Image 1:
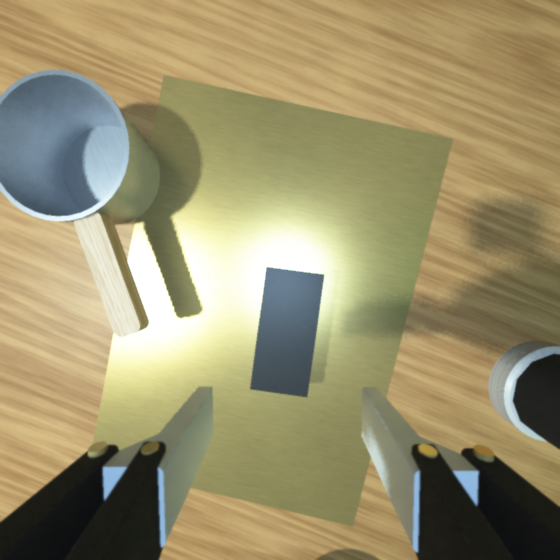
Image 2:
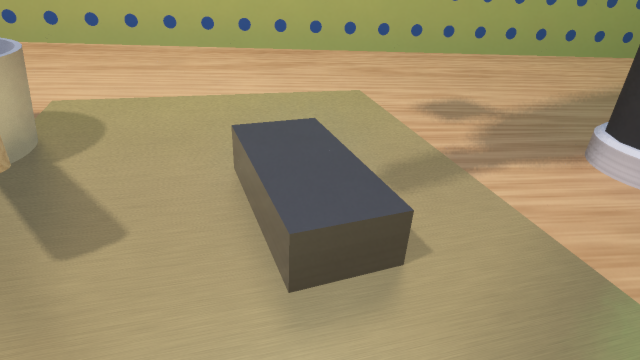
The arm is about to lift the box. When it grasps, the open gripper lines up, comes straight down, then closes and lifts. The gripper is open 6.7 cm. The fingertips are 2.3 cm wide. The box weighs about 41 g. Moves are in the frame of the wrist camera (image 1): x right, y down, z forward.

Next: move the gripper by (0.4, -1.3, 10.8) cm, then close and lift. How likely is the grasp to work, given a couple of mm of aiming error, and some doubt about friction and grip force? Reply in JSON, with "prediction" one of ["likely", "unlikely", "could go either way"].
{"prediction": "unlikely"}

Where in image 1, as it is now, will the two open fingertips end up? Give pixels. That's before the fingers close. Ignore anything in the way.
(249, 333) and (326, 333)

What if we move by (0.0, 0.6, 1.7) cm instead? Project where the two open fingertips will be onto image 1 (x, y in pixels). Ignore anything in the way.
(221, 405) and (351, 406)

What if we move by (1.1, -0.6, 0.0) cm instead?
(237, 398) and (386, 399)

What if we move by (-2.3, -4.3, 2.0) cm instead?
(179, 311) and (305, 311)

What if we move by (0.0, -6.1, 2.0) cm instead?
(223, 277) and (349, 276)
